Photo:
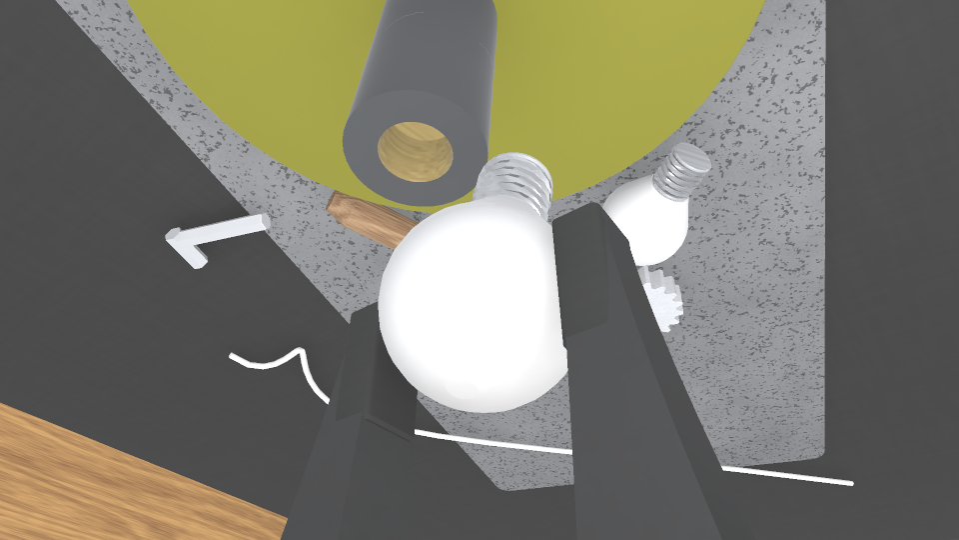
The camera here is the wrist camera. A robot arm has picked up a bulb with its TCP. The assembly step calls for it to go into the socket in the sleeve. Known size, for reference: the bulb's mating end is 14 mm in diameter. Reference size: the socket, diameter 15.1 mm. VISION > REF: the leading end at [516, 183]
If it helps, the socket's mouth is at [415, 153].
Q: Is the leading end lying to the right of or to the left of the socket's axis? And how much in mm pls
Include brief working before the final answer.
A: Leading end at [516, 183], socket at [415, 153]
Gap along the axis ≈ 11.5 mm
Pushed straight in, it lands at [517, 143]
Its miss has a component of 100.3 px to the right
Scale that way ≈ 5.07 px/mm
Offset = 100.3 / 5.07 = 19.8 mm
So: Right, 19.8 mm
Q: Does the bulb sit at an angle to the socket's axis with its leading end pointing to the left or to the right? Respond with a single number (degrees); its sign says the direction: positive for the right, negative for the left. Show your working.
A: Leading end at [516, 183]
30 mm back along its center line: [486, 297]
If it were straight, that would be at [513, 313]
The difference has a component of 29.8 px to the left
At about 6.64 px/mm, that's 29.8 / 6.64 = 4.5 mm
Its rear end leans asin(4.5 / 30) = 9° that way, so its leading end points to the right
So: +9
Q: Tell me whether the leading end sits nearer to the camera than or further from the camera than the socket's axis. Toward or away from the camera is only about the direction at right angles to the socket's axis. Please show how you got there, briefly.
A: Leading end at [516, 183], socket at [415, 153]
Gap along the axis ≈ 11.5 mm
Pushed straight in, it lands at [517, 143]
Its miss has a component of 21.5 px nearer to the camera
Scale that way ≈ 4.04 px/mm
Offset = 21.5 / 4.04 = 5.3 mm
So: Nearer
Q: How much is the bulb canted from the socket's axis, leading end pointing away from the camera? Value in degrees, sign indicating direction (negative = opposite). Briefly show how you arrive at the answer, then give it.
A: Leading end at [516, 183]
30 mm back along its center line: [486, 297]
If it were straight, that would be at [513, 313]
The difference has a component of 11.5 px nearer to the camera
At about 4.13 px/mm, that's 11.5 / 4.13 = 2.8 mm
Its rear end leans asin(2.8 / 30) = 5° that way, so its leading end points further from the camera
So: +5
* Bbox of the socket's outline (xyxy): [377, 121, 453, 182]
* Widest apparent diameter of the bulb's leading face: 73 px
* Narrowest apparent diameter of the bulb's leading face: 60 px
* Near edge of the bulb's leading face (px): [522, 152]
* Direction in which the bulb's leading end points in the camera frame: [0.19, -0.66, 0.73]
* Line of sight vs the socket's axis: 39 deg
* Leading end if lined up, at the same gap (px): [407, 192]
